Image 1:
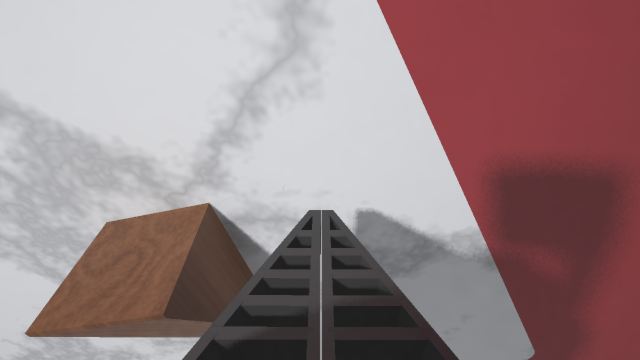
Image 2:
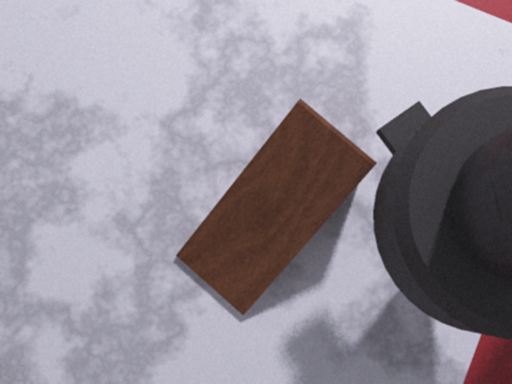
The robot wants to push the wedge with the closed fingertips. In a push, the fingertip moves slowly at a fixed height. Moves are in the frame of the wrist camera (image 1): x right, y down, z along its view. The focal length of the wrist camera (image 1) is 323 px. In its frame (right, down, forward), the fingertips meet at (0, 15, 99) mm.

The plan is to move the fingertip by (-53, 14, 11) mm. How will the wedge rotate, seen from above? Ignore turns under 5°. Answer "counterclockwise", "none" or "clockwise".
counterclockwise

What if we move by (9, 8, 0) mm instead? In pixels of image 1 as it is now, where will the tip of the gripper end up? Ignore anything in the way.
(349, 256)

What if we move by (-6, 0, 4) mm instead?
(302, 227)
